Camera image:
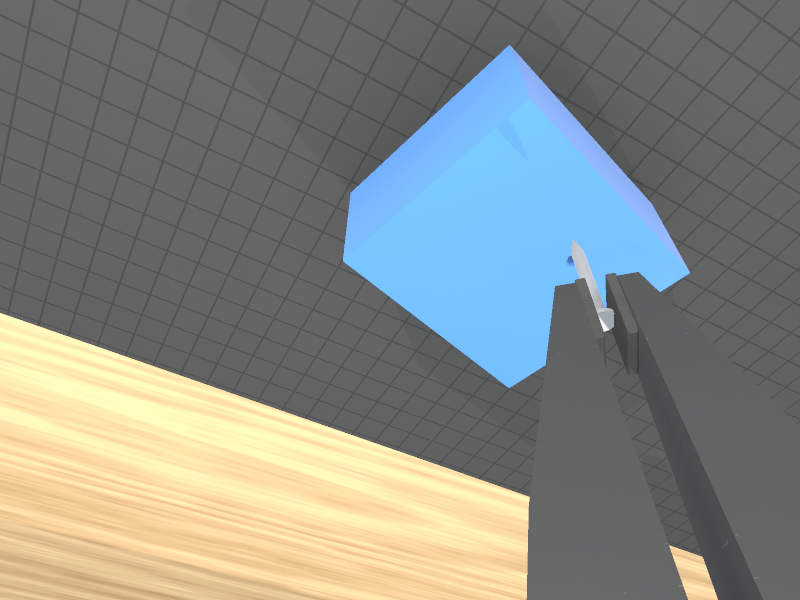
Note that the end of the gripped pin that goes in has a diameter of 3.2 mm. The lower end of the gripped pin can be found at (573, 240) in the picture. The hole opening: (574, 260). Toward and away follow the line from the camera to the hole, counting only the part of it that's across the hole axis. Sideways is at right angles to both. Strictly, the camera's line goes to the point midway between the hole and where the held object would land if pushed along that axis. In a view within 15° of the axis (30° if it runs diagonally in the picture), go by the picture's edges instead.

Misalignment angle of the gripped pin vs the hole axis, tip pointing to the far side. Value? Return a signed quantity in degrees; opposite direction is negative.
-6
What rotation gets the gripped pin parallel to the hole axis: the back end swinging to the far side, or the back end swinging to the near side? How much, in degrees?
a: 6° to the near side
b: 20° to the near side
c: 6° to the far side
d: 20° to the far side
a
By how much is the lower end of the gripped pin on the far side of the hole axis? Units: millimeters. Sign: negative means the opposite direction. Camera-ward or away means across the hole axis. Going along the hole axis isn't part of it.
-15
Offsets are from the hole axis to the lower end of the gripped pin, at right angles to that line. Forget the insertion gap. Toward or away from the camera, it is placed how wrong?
Too much toward the camera
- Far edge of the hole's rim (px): (576, 266)
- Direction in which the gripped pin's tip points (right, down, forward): [-0.05, -0.70, 0.71]
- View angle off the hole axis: 38°
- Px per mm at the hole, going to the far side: 2.8
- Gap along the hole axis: 11 mm
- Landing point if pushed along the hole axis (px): (564, 217)
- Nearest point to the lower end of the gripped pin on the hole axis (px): (582, 285)
